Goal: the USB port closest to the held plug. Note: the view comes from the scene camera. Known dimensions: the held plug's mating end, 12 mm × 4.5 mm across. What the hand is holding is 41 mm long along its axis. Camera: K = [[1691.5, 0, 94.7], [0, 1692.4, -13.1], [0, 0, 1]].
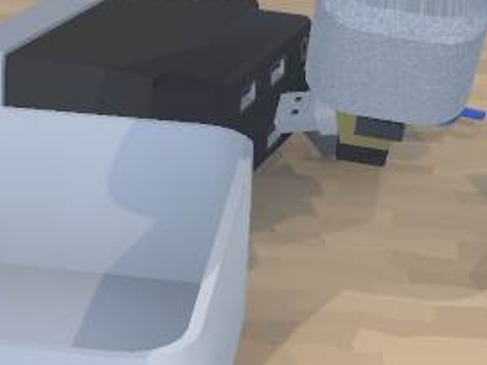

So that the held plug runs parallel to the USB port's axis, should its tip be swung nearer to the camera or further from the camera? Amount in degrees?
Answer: 3° nearer
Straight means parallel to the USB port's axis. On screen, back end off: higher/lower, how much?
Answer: Higher, 13°
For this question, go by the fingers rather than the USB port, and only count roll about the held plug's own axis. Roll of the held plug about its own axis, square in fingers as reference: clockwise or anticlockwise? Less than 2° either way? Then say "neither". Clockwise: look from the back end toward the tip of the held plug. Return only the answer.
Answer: clockwise
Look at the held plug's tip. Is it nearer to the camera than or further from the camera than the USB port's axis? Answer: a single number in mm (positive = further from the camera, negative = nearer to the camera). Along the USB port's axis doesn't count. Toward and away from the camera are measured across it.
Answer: -5.9
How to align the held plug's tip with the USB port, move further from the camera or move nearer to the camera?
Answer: further
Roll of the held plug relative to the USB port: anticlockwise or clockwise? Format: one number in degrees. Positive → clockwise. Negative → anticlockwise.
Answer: -26
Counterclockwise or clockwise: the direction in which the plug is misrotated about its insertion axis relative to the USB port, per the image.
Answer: counterclockwise
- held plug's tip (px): [279, 113]
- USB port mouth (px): [248, 96]
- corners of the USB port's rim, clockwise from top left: [241, 93], [255, 82], [254, 98], [240, 110]
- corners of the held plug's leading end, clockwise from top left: [280, 93], [285, 104], [277, 133], [273, 122]
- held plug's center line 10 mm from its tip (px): [313, 110]
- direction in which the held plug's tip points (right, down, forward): [-0.91, 0.11, 0.41]
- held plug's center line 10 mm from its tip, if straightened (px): [313, 118]
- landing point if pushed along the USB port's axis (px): [240, 107]
